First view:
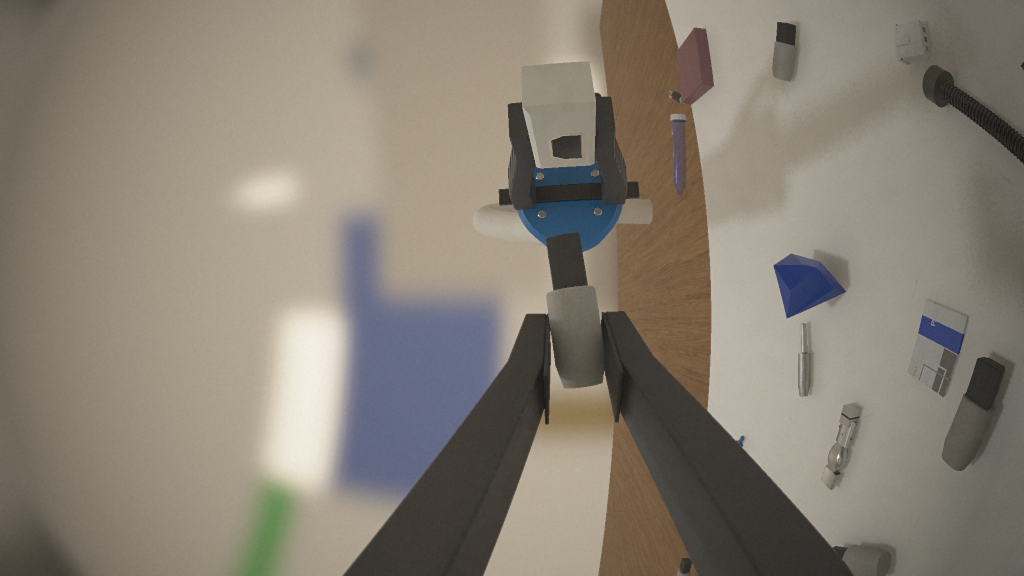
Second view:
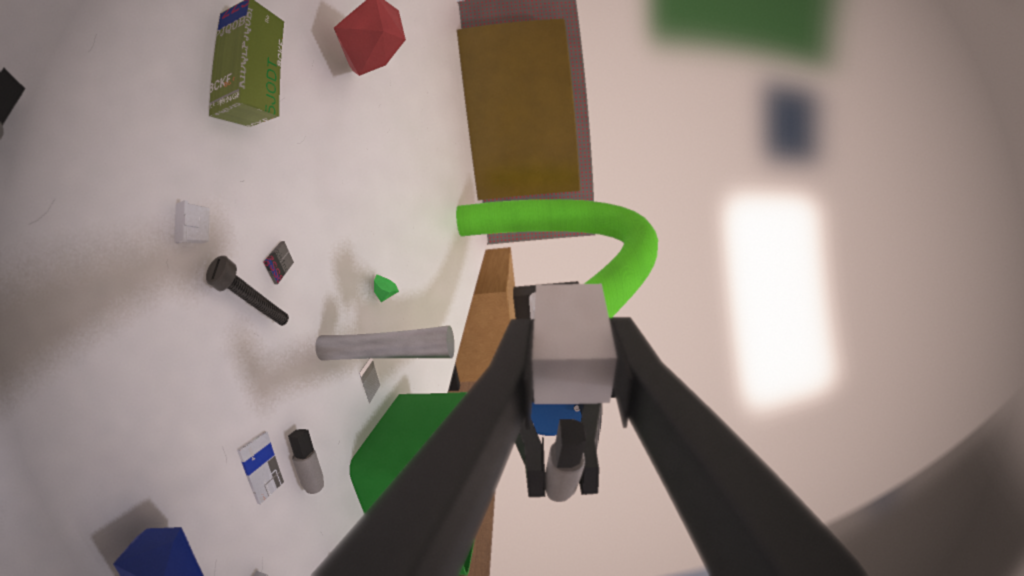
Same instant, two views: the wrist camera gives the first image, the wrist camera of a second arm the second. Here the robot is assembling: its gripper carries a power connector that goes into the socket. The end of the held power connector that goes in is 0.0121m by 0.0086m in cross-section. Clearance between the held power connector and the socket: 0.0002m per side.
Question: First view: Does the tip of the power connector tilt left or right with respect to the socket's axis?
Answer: left

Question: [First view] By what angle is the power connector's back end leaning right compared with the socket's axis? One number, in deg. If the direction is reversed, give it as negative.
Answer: +7

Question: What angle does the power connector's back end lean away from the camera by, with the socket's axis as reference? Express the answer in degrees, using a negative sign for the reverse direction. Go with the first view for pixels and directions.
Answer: +5

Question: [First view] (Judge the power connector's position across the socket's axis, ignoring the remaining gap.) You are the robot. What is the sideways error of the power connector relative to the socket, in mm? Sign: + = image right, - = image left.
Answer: -3 mm

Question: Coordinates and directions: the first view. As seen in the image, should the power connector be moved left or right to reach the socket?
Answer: Right

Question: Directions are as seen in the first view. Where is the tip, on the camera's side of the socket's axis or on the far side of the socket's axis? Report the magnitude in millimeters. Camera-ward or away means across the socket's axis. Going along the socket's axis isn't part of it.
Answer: 1 mm to the camera's side

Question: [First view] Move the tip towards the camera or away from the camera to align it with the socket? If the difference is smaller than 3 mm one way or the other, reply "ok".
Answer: ok
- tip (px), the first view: (561, 240)
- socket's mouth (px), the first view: (566, 147)
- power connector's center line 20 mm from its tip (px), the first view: (573, 314)
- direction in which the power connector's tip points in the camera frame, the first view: [-0.13, -0.98, 0.16]
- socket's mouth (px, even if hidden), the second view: (567, 373)
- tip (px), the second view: (573, 431)
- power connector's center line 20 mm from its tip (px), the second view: (564, 464)
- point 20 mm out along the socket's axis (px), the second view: (565, 415)
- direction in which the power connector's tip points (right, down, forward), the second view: [0.05, -0.88, -0.47]
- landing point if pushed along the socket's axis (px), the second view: (577, 370)
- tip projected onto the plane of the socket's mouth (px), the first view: (556, 146)

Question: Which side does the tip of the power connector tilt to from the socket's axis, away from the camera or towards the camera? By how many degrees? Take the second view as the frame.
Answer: 6° away

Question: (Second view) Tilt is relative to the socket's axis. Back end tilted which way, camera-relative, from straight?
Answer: Toward the camera.
